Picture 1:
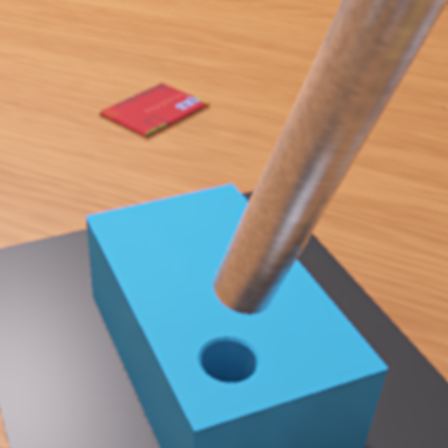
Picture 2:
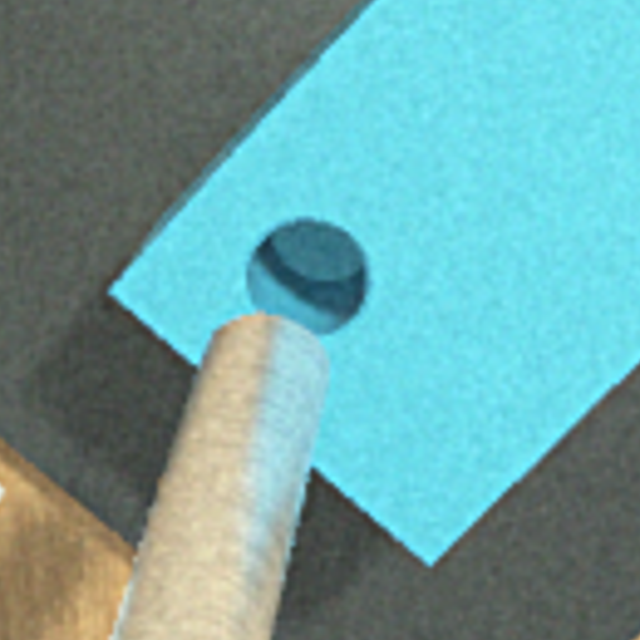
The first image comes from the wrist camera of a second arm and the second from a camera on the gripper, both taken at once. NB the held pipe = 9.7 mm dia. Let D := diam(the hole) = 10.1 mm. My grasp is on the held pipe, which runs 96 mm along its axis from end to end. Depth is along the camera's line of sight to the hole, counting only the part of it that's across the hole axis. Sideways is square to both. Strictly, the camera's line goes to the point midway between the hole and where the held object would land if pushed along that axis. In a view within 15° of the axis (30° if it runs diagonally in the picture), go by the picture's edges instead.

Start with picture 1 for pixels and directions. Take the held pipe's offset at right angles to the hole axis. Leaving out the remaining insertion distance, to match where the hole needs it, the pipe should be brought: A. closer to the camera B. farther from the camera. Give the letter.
B
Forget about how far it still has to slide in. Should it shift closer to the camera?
No
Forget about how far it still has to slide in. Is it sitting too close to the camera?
Yes
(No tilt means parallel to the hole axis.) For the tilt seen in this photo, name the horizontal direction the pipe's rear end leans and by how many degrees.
Right, 14°
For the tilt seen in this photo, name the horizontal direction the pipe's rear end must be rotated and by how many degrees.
Left, 14°
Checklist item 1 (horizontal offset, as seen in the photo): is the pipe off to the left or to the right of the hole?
Right
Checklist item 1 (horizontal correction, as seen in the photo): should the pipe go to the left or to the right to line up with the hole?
Left
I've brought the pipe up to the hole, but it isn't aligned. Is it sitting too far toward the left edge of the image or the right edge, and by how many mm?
The right edge, 1.2 mm
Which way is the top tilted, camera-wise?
Toward the camera.
